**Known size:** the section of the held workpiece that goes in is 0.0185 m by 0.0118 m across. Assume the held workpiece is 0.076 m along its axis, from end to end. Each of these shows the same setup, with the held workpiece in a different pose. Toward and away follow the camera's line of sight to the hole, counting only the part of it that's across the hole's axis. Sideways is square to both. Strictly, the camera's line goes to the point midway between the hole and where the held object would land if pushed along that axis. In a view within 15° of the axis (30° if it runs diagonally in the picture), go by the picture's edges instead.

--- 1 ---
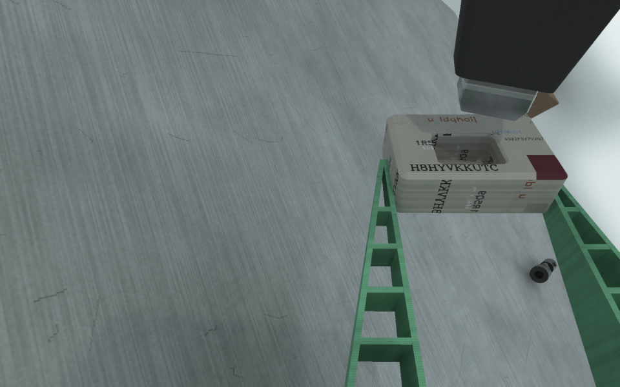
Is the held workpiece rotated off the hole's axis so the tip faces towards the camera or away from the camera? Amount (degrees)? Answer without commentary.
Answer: 7° towards
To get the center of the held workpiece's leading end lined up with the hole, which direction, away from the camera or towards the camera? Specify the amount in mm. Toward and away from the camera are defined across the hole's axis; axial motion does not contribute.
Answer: 1.6 mm towards
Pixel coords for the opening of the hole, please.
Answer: [467, 148]

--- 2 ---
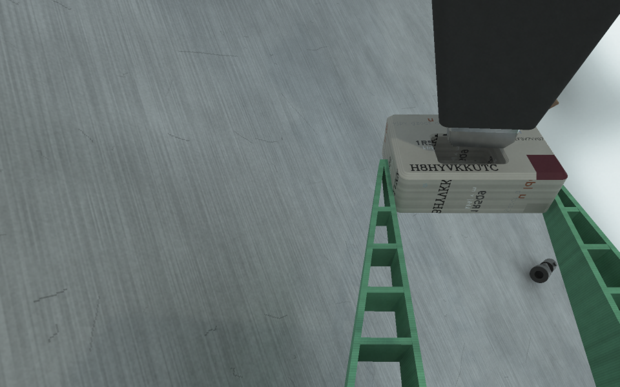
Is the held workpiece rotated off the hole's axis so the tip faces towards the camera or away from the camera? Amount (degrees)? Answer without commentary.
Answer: 8° away
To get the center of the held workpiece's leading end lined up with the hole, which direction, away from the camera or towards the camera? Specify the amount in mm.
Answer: 1.2 mm towards
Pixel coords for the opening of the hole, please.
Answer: [467, 148]

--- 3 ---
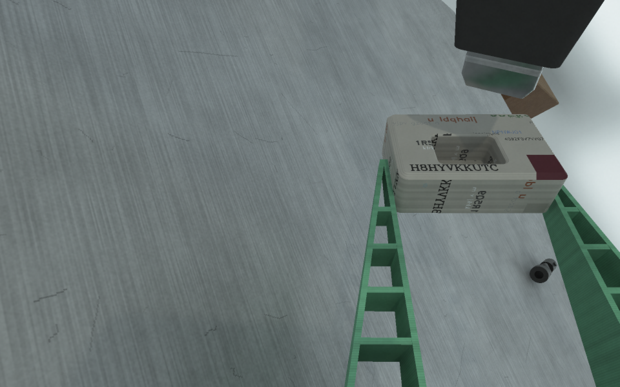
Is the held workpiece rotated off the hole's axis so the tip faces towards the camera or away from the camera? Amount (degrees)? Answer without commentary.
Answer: 2° towards
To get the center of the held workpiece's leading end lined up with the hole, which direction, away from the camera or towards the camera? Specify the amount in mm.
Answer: 2.1 mm towards
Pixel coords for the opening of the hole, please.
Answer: [467, 148]

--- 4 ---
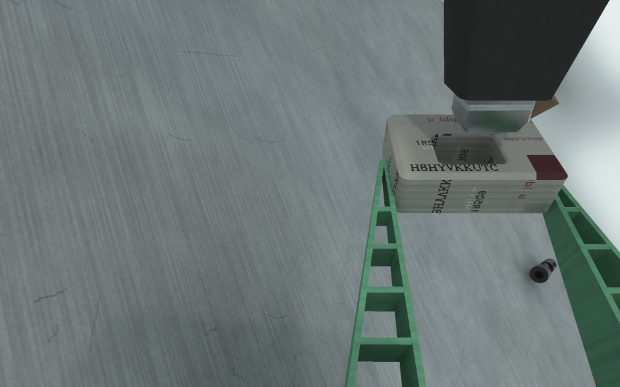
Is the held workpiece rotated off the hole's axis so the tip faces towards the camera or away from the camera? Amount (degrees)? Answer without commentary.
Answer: 11° towards
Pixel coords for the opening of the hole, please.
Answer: [467, 148]

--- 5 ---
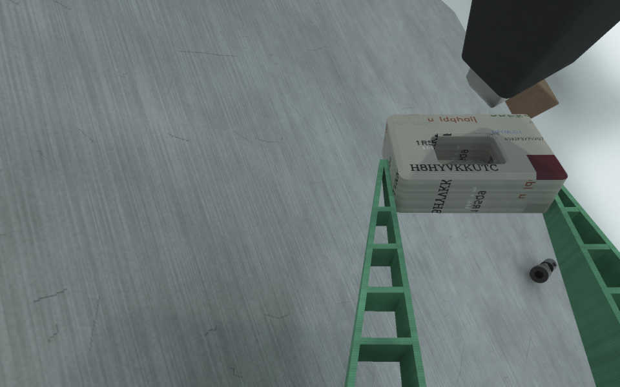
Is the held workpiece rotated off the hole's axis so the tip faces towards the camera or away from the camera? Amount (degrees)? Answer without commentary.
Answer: 19° away
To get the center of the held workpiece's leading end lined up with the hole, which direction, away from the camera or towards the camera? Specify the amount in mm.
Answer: 3.1 mm towards
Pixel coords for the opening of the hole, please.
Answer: [467, 148]

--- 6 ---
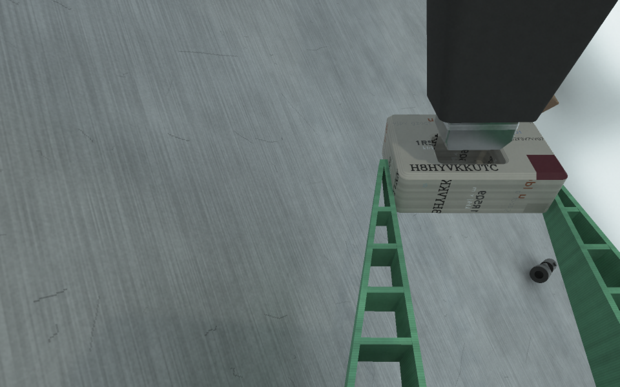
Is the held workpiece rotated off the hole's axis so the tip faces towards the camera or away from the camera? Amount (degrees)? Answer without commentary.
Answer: 4° towards
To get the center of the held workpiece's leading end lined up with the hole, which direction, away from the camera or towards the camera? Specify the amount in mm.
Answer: 7.7 mm away
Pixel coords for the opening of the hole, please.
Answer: [467, 148]

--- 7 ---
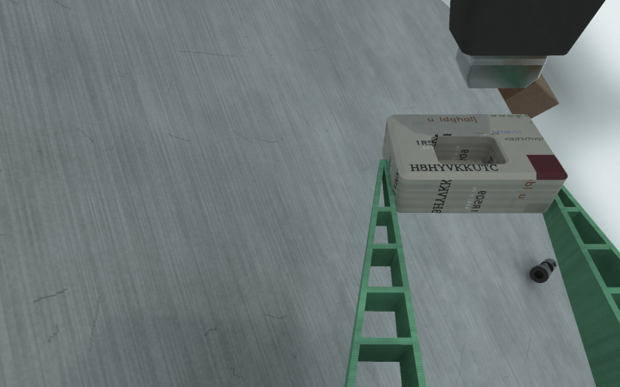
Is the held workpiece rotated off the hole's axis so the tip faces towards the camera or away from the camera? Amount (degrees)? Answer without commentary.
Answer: 0°
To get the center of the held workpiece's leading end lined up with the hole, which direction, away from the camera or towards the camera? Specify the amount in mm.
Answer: 0.0 mm
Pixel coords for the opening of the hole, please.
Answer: [467, 148]

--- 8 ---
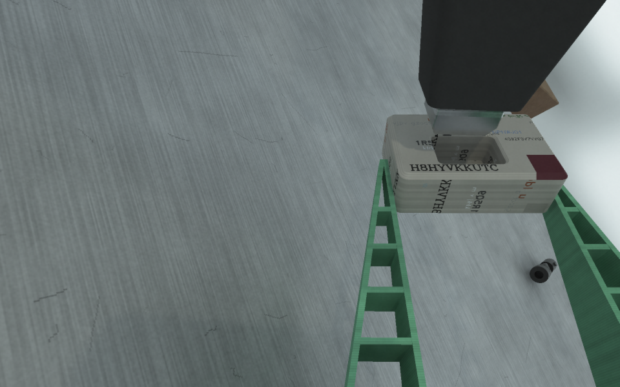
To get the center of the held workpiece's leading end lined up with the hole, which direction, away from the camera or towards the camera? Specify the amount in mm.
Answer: 3.5 mm away
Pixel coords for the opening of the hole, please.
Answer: [467, 148]
